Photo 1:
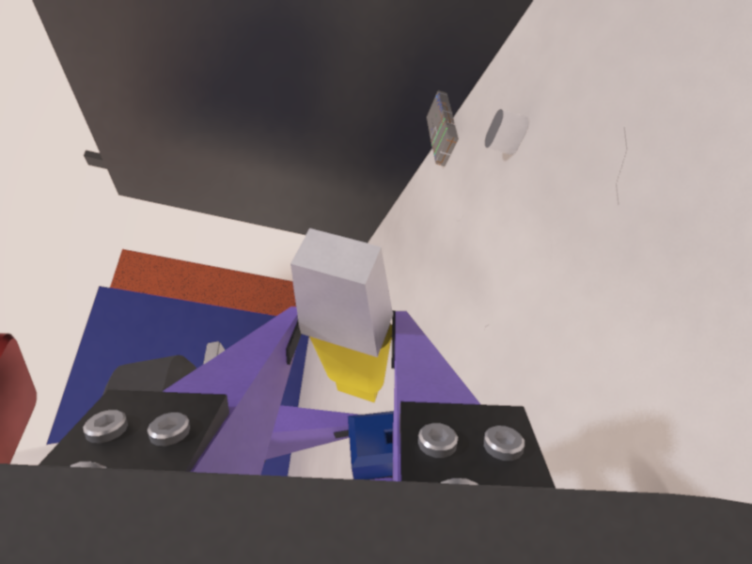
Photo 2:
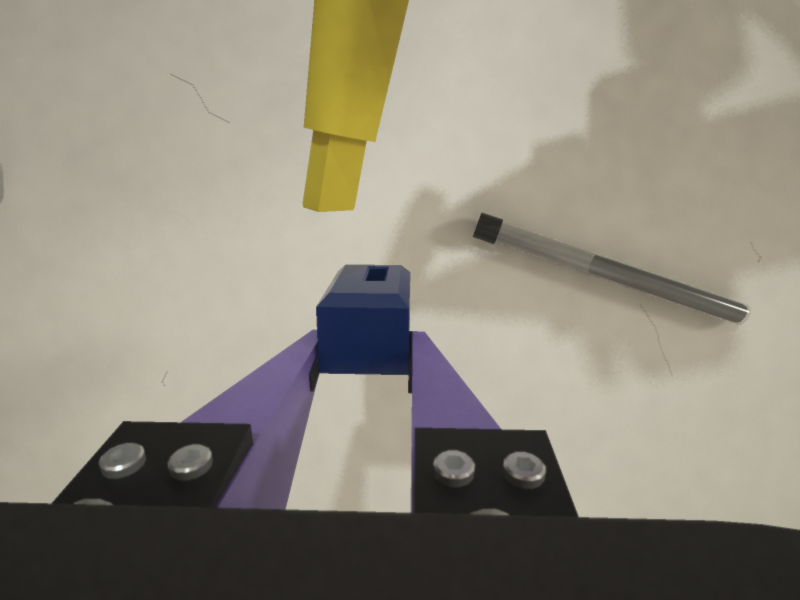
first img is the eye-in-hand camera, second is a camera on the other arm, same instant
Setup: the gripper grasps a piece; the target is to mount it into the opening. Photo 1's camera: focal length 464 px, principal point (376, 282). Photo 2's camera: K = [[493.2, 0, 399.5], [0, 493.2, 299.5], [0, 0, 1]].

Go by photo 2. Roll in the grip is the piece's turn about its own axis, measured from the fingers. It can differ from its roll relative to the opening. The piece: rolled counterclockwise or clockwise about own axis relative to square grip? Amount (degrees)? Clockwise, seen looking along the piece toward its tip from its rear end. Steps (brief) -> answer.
Across its tip, its midline runs from (322, 206) to (336, 211)
Square in the fingers, that would run from (320, 206) to (337, 211)
So it's rolled about 17° clockwise
Final answer: 17° clockwise
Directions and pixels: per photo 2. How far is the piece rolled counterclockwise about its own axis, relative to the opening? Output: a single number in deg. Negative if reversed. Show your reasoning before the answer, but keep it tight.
Across its tip, its midline runs from (322, 206) to (336, 211)
Matched to the opening, that would run from (320, 207) to (338, 210)
So it's rolled about 26° clockwise
Final answer: -26
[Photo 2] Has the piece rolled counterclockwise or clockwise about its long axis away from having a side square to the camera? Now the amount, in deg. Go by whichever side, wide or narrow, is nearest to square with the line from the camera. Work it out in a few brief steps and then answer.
Across its tip, its midline runs from (322, 206) to (336, 211)
Square to the camera, that would run from (320, 207) to (338, 210)
So it's rolled about 34° clockwise
Final answer: 34° clockwise
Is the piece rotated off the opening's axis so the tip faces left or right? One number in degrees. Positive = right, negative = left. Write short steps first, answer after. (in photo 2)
Tip at (329, 208)
30 mm back along its center line: (355, 49)
If it were straight, that would be at (323, 46)
The difference has a component of 31.9 px right
At about 5.42 px/mm, that's 31.9 / 5.42 = 5.9 mm
Its rear end leans asin(5.9 / 30) = 11° that way, so its tip points left
Final answer: -11
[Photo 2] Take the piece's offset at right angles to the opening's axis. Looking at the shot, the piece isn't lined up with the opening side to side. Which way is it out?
Left
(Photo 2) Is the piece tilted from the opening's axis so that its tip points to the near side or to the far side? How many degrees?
2° to the far side
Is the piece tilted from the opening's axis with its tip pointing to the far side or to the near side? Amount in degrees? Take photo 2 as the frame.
2° to the far side
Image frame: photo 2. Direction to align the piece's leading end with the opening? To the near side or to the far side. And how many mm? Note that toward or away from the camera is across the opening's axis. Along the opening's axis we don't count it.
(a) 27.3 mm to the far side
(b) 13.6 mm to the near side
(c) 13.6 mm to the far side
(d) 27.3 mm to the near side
c
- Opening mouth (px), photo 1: (405, 434)
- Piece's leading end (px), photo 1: (358, 391)
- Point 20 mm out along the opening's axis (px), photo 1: (406, 404)
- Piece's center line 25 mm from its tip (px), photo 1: (353, 360)
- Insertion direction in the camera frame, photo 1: [0.04, 0.71, 0.71]
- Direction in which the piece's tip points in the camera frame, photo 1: [0.02, 0.55, 0.83]
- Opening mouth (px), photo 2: (376, 273)
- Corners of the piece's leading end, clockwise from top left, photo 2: (303, 207), (338, 206), (353, 210), (318, 212)
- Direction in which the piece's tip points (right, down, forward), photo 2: [-0.21, 0.93, 0.31]
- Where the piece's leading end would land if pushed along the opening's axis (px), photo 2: (332, 289)
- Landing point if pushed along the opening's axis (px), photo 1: (361, 417)
